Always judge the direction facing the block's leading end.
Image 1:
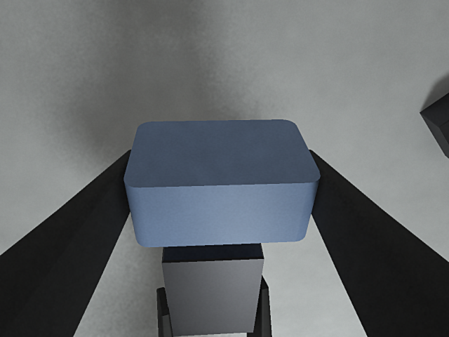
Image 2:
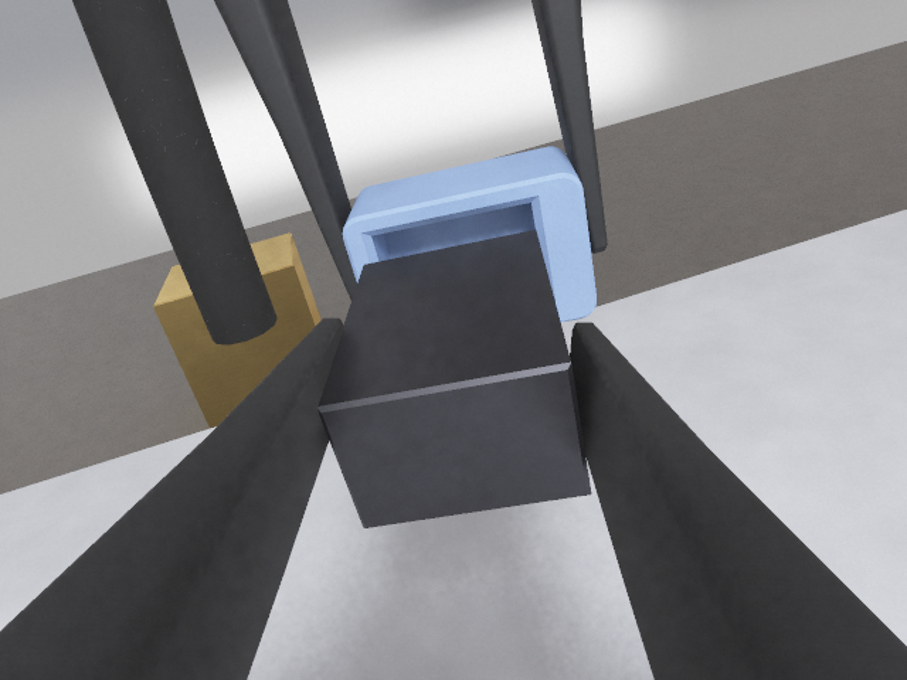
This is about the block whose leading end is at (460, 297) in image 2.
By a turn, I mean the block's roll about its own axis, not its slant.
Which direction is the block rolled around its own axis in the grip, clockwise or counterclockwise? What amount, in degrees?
Clockwise, 13.1°

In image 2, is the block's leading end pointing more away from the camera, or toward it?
Away
